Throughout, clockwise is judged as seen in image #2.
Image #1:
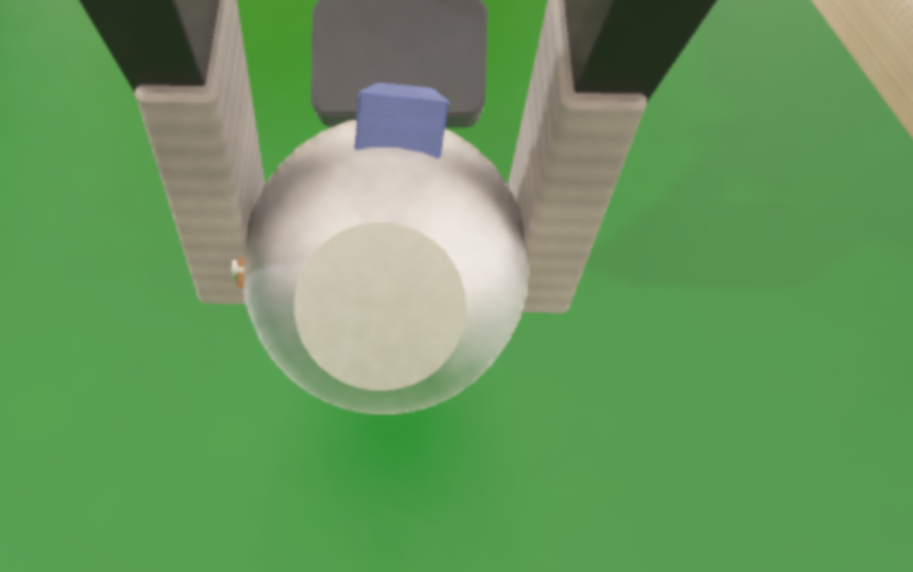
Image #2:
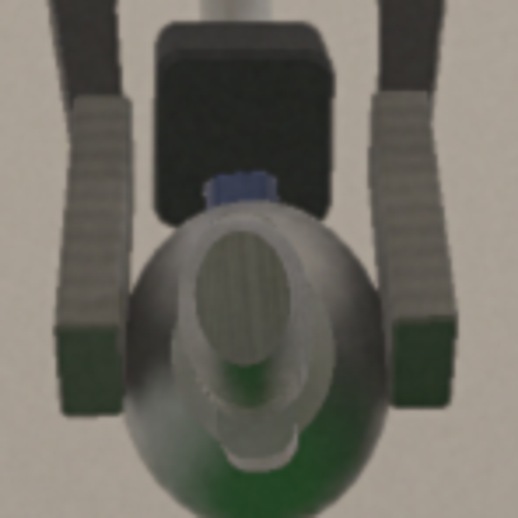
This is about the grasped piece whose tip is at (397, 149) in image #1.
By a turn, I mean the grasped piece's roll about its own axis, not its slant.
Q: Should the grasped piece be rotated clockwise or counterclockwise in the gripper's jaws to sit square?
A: Clockwise
